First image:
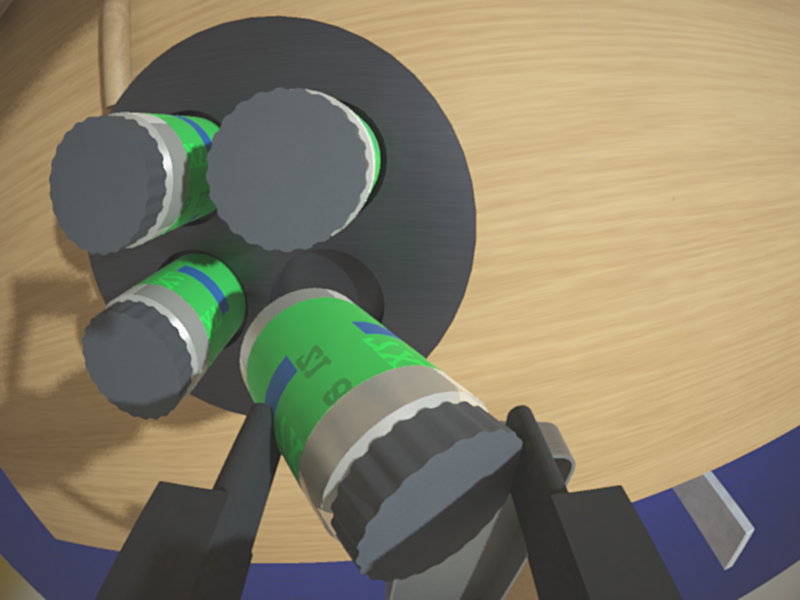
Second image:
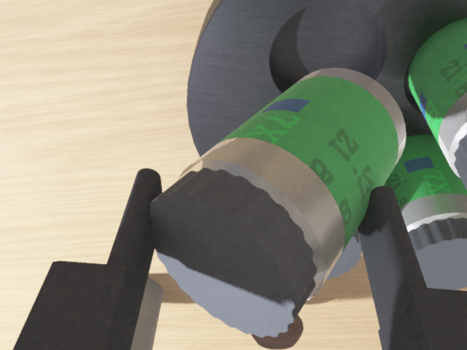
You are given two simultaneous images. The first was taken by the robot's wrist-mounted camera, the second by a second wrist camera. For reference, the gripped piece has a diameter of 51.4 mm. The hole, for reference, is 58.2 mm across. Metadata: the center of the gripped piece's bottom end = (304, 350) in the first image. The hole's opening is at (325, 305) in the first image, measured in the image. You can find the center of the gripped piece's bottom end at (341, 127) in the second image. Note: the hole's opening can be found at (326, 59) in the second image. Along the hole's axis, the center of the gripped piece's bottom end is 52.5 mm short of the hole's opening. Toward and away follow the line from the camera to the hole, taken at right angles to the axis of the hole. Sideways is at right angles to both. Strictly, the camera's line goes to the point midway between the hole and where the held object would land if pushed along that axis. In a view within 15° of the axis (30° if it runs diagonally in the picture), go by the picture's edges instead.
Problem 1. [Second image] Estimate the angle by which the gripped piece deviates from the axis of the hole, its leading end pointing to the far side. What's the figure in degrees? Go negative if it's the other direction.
17.5

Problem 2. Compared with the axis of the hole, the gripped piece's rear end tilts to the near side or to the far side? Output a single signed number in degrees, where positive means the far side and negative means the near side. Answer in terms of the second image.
-17.5

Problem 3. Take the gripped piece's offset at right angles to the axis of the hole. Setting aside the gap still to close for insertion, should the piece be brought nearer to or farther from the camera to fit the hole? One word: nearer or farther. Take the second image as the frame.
nearer

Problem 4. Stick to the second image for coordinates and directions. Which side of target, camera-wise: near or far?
Far.

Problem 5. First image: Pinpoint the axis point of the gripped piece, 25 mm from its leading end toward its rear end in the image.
(332, 384)

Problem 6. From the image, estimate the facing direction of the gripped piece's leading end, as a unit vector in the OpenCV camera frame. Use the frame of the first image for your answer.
[-0.55, -0.35, 0.76]

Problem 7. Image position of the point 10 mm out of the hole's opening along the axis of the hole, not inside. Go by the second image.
(329, 69)

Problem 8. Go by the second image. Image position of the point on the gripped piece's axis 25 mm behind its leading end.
(314, 156)

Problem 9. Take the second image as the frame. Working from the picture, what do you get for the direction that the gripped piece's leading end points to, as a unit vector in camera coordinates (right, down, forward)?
[0.58, -0.52, 0.63]

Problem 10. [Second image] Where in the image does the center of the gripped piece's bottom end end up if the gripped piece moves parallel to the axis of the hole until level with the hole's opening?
(325, 64)

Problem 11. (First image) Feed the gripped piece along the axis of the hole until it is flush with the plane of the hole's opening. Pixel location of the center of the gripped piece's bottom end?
(325, 300)
